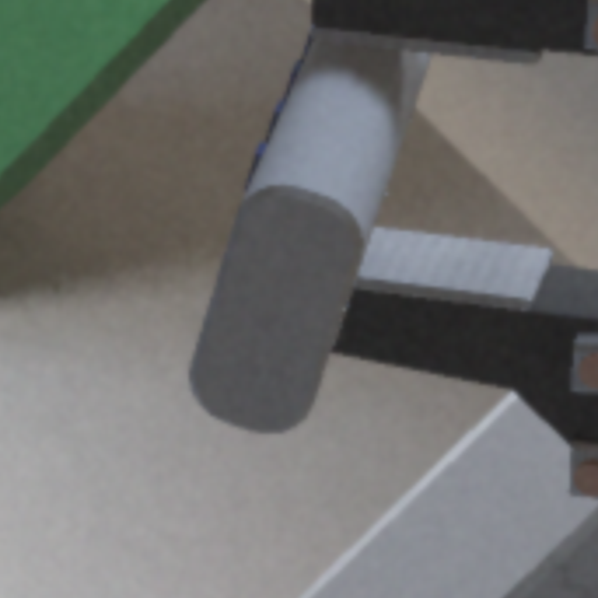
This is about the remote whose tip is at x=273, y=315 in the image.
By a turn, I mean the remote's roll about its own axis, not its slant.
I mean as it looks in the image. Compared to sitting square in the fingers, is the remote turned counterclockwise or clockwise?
Clockwise
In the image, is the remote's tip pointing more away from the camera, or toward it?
Toward
